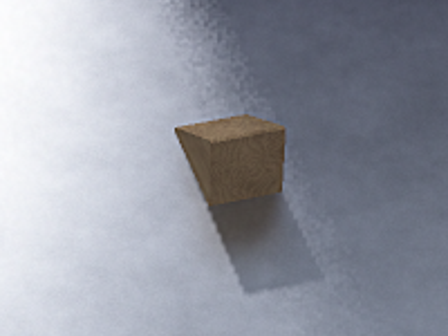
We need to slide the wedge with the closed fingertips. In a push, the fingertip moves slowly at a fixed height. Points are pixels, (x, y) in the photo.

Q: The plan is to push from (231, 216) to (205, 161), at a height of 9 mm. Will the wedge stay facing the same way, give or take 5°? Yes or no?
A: No
